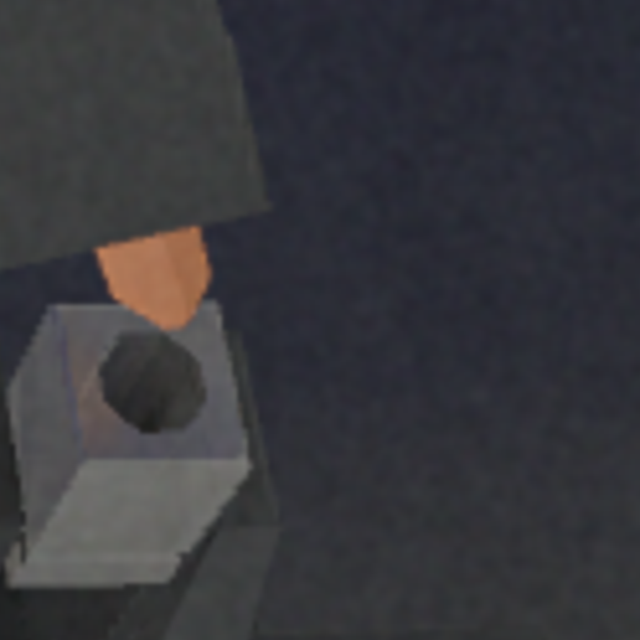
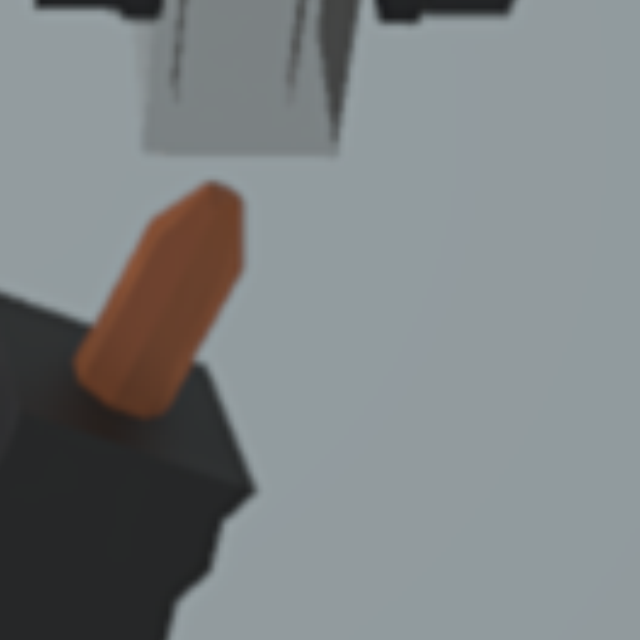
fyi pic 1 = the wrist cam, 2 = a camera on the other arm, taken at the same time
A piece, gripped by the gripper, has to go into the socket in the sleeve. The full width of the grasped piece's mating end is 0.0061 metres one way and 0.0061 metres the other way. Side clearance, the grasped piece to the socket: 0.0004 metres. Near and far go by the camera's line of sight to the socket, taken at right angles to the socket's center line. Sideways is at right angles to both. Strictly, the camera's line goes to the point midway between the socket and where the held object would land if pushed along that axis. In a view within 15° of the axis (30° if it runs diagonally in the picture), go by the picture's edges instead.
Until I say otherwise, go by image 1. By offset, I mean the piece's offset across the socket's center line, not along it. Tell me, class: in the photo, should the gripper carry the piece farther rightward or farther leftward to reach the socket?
It should carry it farther rightward.

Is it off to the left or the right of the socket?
left

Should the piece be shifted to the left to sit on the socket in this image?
No

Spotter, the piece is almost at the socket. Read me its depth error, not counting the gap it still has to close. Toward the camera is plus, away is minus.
-1.5 mm

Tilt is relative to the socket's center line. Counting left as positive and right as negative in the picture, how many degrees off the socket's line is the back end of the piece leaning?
31°
